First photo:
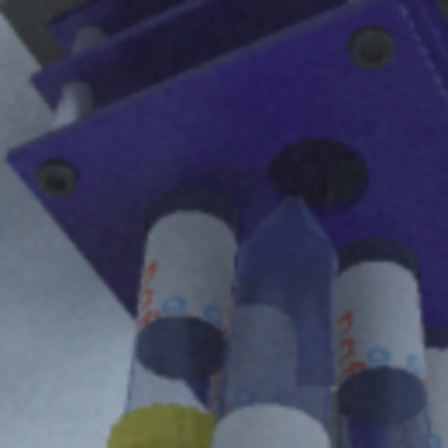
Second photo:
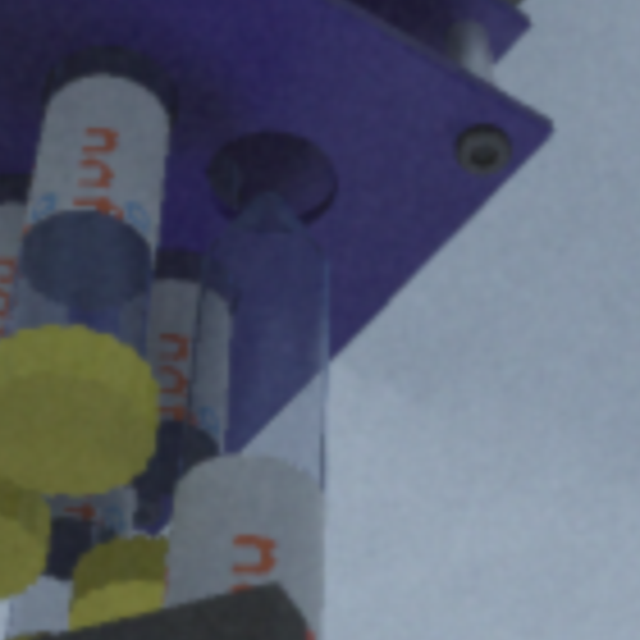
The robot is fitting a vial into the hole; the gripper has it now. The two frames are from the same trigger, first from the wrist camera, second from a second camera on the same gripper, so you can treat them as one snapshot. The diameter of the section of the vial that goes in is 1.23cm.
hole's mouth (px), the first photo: (317, 179)
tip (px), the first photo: (292, 205)
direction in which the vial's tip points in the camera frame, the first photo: [0.13, -0.69, 0.71]
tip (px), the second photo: (269, 204)
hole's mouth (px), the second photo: (271, 183)
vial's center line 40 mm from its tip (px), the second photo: (250, 503)
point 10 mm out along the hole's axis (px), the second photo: (270, 246)
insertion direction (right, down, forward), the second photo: [0.08, -0.70, 0.71]
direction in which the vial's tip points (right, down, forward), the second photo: [0.10, -0.66, 0.74]
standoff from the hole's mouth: 8.1 mm
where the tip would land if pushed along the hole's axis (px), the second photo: (270, 154)
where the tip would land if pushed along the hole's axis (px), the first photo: (292, 167)
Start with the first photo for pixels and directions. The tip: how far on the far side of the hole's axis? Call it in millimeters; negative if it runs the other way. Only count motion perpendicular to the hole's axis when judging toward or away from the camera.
-2.0
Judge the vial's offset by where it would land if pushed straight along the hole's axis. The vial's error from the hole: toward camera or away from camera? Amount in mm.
Toward camera, 2.0 mm.
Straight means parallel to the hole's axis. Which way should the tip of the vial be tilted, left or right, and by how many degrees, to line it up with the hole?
Left, 3 degrees
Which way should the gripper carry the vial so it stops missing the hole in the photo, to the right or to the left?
It should carry it to the right.
